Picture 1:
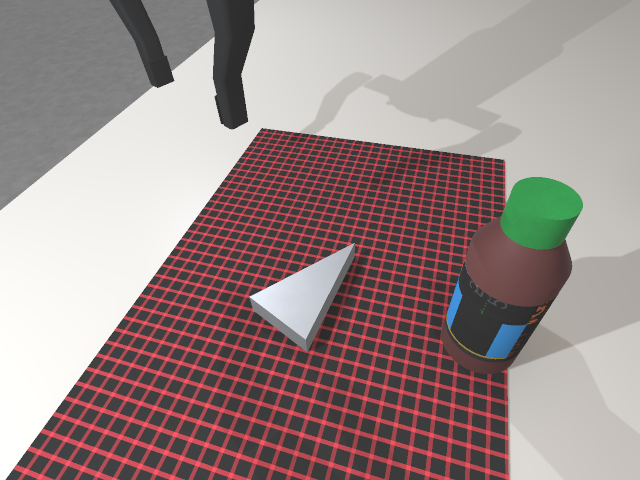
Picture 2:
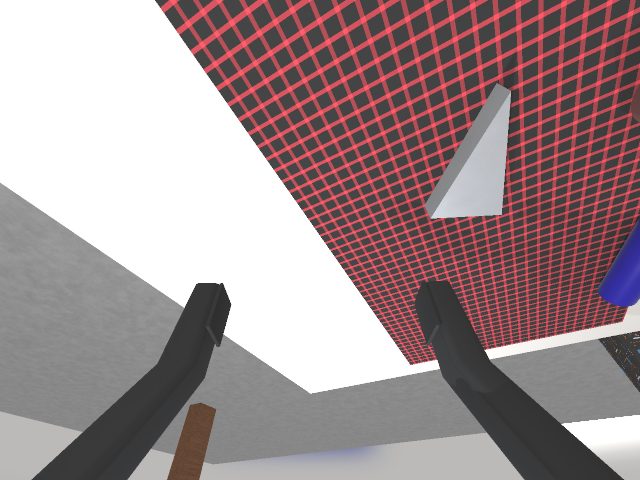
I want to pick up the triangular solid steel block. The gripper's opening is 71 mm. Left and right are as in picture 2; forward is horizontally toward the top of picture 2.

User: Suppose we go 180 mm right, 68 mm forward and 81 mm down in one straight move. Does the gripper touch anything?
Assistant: Yes
